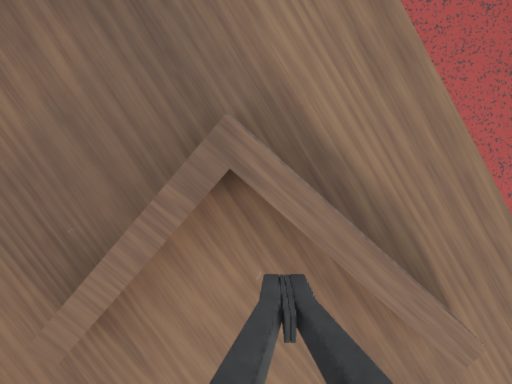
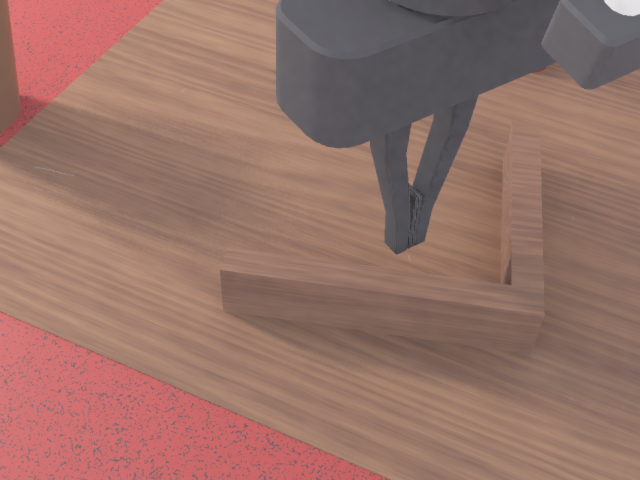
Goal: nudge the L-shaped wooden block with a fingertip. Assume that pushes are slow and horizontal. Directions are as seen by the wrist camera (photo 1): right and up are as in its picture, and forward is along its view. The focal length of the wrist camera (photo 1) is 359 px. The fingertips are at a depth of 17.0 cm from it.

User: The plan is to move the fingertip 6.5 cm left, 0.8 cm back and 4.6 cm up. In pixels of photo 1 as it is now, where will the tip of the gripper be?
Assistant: (142, 189)

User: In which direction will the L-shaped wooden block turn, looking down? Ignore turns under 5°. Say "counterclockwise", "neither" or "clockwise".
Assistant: neither

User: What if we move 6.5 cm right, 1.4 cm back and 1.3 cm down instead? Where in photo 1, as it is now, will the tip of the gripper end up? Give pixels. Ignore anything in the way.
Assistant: (435, 323)
